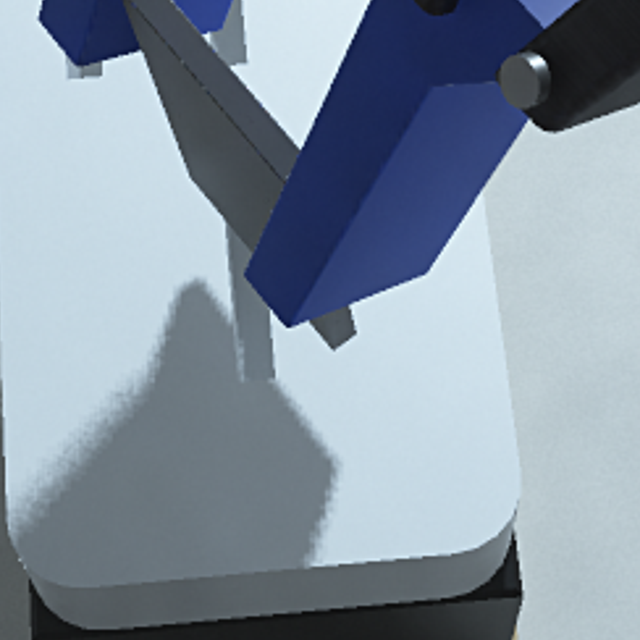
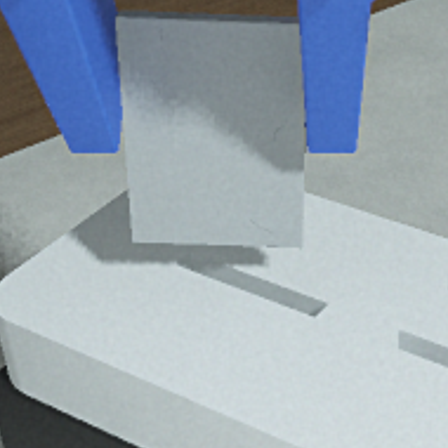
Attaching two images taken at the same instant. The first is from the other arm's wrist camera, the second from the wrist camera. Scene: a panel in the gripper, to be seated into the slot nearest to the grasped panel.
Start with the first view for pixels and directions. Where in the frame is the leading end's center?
[272, 255]

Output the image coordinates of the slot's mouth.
[247, 268]

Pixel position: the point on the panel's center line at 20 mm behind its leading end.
[246, 177]

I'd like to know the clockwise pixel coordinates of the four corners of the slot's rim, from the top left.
[219, 162], [256, 159], [275, 378], [237, 382]

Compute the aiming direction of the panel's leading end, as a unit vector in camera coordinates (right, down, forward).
[0.11, 0.33, 0.94]

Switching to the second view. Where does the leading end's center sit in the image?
[218, 240]

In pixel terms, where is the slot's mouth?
[250, 283]

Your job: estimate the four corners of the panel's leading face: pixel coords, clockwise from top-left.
[135, 233], [303, 238], [302, 248], [132, 243]

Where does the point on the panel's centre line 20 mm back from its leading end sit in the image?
[215, 142]

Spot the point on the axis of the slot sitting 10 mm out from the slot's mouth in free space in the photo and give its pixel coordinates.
[247, 240]

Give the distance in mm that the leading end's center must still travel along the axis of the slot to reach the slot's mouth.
10.7 mm

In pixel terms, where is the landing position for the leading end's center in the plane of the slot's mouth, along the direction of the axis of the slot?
[222, 286]

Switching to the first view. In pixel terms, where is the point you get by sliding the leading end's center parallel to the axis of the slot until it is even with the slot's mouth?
[275, 293]

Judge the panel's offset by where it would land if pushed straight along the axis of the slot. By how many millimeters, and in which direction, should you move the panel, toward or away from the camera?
4.1 mm away from the camera

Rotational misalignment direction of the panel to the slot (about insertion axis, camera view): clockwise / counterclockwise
counterclockwise

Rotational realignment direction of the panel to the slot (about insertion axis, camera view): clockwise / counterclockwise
clockwise

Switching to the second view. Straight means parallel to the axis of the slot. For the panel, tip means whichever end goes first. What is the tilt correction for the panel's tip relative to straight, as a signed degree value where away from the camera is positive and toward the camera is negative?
+4.8°

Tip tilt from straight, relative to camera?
4.8° toward the camera.

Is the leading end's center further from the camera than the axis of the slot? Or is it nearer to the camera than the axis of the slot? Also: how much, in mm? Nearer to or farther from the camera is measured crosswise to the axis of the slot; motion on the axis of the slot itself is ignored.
0.2 mm nearer

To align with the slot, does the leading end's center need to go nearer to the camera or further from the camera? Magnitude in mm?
0.2 mm further
